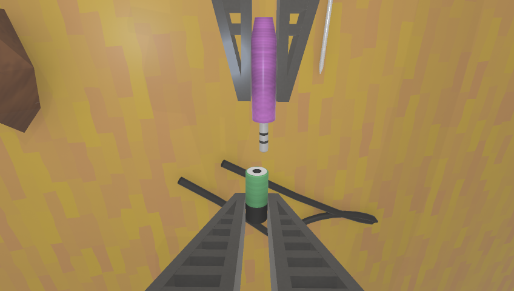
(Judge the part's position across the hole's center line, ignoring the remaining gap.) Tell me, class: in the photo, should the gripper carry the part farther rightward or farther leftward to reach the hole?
It should carry it farther leftward.

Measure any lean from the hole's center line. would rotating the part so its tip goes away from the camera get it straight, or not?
no

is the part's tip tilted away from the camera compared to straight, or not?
yes

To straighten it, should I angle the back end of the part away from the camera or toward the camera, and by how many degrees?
Away from the camera, 4 degrees
